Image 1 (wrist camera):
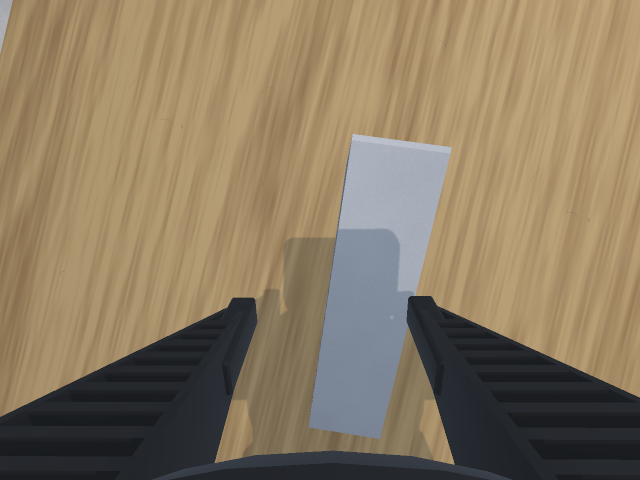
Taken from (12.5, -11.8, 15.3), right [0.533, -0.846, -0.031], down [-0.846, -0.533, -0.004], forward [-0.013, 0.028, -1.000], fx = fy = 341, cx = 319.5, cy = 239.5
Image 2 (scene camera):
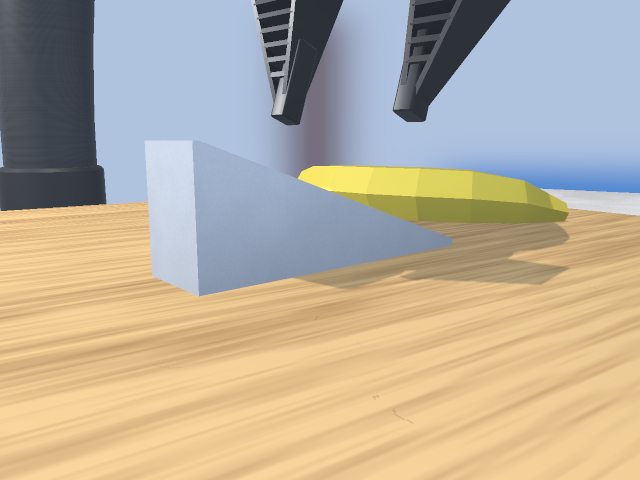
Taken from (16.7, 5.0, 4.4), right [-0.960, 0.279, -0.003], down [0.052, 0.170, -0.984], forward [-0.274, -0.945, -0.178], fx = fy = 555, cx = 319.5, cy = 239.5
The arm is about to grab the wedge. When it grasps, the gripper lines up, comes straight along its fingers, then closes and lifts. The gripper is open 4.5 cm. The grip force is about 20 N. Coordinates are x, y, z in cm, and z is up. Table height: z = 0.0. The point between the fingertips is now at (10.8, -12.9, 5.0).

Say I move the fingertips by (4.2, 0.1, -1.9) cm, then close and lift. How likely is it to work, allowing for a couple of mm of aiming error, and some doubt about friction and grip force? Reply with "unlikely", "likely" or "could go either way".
likely
